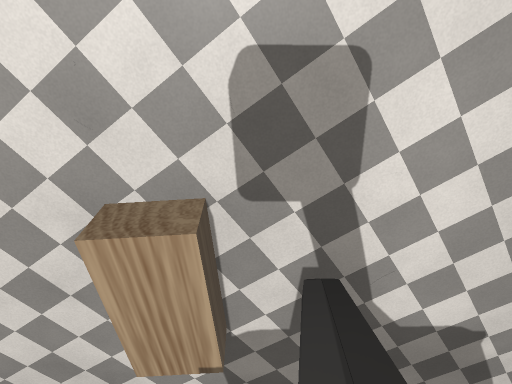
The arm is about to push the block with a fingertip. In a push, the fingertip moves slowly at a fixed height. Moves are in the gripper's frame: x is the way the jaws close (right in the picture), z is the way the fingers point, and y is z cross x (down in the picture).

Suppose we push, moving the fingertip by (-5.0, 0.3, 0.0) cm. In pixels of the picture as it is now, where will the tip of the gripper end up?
(183, 293)

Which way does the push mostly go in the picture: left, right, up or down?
left

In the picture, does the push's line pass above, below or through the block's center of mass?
Through it

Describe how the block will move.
It slides along with almost no turn.
